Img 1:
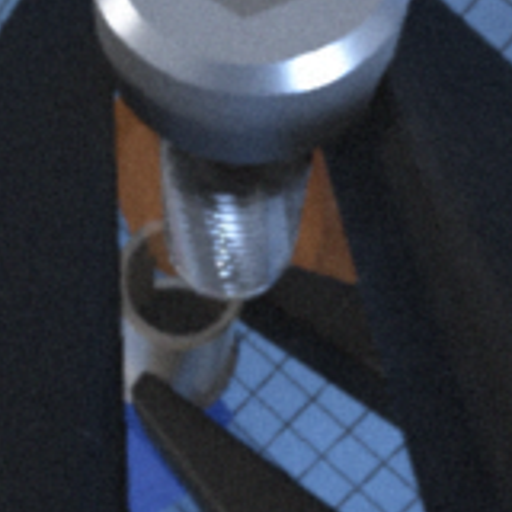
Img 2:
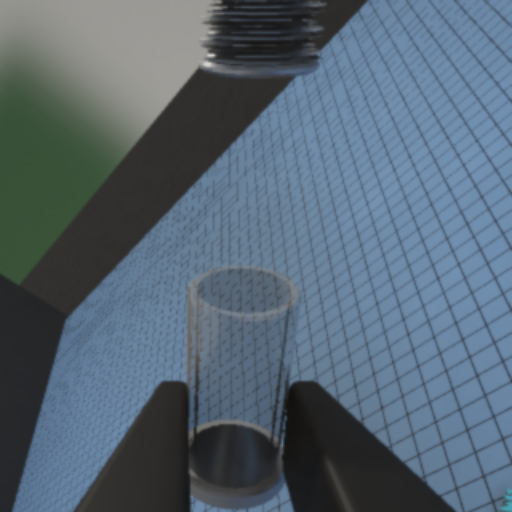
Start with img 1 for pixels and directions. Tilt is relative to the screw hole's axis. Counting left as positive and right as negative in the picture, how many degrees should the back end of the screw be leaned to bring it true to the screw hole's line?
-3°
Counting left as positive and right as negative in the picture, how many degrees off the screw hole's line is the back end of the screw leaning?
3°
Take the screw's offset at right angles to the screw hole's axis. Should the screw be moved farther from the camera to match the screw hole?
Yes
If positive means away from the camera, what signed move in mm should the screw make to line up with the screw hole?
+3.0 mm
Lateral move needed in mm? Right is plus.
-4.2 mm
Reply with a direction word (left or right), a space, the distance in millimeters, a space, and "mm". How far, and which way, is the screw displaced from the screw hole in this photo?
right 4.2 mm
